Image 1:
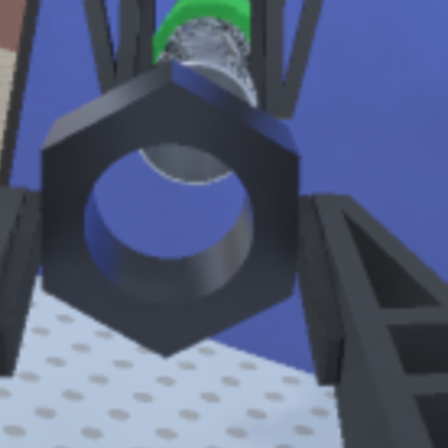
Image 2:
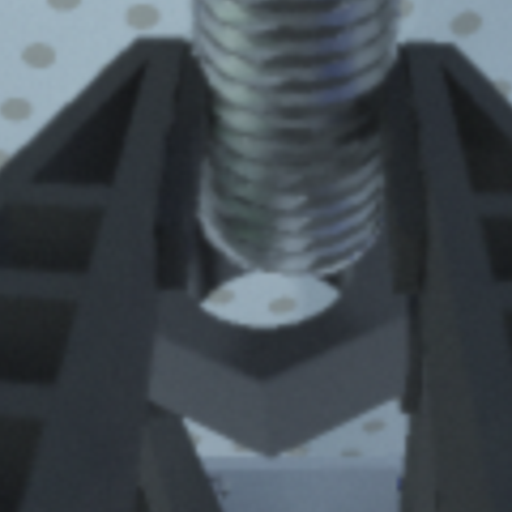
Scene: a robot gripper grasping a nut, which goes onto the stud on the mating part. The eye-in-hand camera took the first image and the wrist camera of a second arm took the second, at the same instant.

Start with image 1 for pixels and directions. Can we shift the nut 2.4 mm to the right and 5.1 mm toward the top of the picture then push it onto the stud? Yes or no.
No. Tilt the nut's rear end 3.0 degrees to the left and 2.5 degrees toward the top of the picture, pivoting on its leading end. Then make that move, and push it straight on.
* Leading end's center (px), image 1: (169, 187)
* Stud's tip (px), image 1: (195, 124)
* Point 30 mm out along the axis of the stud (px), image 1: (183, 182)
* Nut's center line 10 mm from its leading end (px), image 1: (169, 214)
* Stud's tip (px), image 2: (291, 213)
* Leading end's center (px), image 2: (266, 254)
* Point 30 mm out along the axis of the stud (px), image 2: (287, 407)
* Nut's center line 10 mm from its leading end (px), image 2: (272, 315)
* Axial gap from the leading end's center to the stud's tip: 11.7 mm
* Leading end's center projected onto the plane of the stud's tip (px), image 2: (266, 169)
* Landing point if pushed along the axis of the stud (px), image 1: (175, 164)
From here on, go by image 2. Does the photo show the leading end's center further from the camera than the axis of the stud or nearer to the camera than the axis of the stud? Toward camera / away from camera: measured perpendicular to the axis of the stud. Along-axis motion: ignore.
Further
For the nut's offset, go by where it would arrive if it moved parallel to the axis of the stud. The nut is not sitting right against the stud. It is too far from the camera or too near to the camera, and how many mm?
Too far from the camera, by 5.2 mm.
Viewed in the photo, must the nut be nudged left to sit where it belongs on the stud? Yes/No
No
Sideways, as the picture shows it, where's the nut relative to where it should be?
Too far left
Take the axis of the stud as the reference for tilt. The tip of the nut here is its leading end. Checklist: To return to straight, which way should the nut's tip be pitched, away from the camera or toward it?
The tip should be pitched 2.4° away from the camera.
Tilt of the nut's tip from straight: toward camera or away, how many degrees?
Toward, 2.4°
